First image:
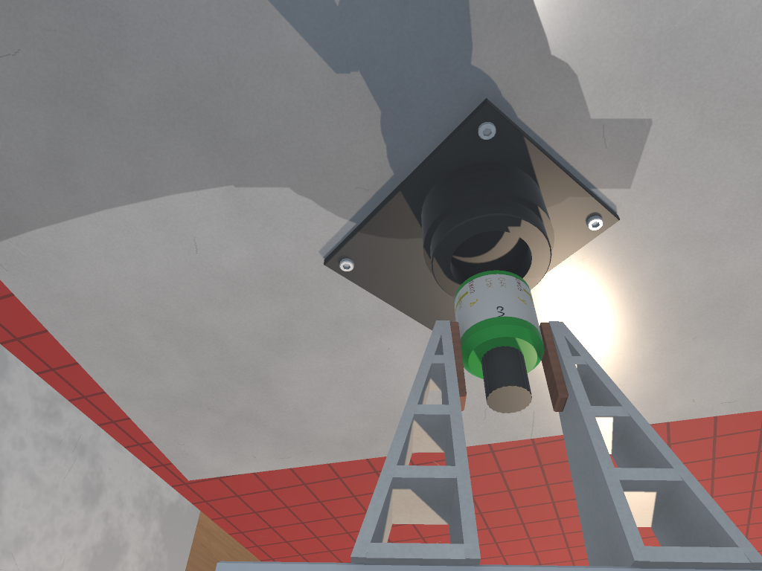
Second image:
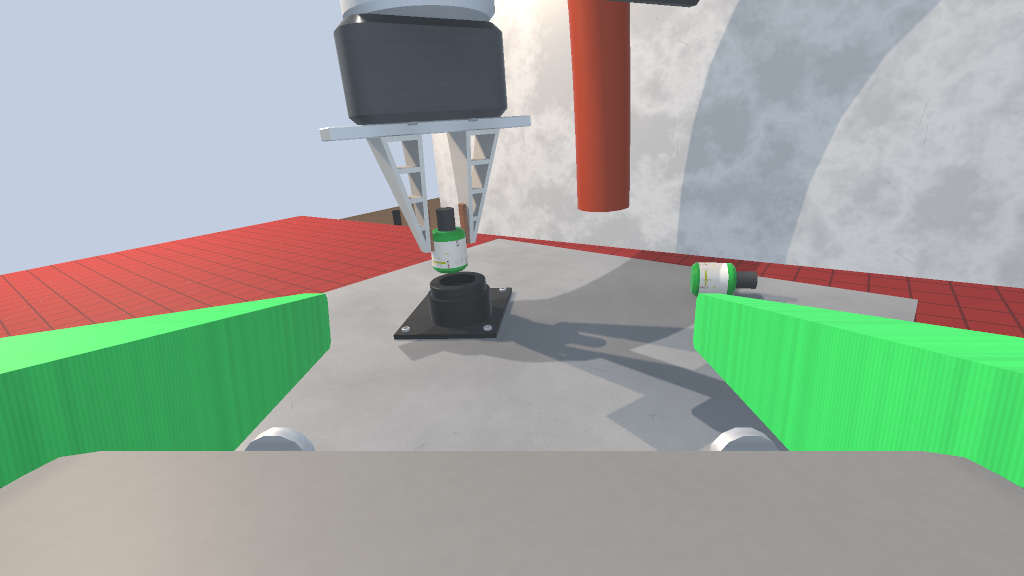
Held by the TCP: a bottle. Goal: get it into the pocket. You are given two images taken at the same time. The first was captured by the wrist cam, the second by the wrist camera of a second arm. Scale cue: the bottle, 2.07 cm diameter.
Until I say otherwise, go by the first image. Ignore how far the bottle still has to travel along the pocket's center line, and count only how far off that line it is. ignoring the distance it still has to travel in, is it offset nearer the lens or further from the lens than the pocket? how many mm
further from the lens, 6.7 mm

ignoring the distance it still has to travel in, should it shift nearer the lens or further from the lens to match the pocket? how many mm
nearer the lens, 6.7 mm

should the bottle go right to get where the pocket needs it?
yes

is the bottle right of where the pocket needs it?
no
